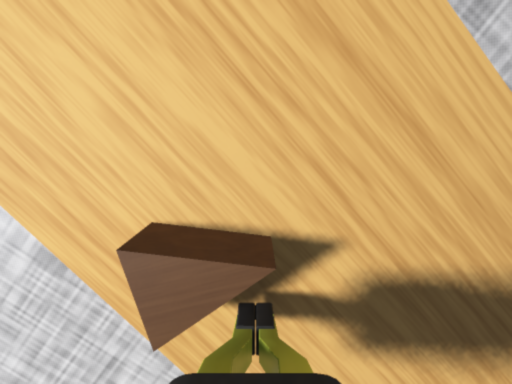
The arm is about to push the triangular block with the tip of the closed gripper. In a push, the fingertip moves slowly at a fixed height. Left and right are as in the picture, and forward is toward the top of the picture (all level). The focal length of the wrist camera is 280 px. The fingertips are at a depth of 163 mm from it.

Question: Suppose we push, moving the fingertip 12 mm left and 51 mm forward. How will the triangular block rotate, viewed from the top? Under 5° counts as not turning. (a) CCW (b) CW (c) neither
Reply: a

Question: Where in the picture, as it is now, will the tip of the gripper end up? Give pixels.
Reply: [233, 231]

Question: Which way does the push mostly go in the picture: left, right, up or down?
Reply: up
